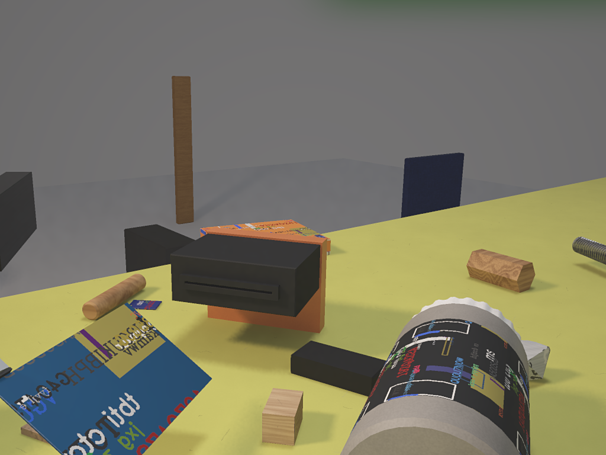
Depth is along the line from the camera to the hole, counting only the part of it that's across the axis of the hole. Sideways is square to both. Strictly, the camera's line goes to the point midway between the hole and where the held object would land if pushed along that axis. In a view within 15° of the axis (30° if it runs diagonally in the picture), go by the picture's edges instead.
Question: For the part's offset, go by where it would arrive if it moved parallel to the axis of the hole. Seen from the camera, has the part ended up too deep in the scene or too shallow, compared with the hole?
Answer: Too deep

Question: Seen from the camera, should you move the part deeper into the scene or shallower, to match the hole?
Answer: Shallower

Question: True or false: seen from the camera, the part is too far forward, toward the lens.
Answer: False

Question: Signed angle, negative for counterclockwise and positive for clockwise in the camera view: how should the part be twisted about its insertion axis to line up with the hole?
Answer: -37°

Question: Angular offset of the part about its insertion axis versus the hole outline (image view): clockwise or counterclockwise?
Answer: clockwise

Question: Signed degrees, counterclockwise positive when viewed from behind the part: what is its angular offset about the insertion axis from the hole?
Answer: -37

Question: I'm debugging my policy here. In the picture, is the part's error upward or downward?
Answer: Downward

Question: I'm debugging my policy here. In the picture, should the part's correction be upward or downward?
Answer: Upward
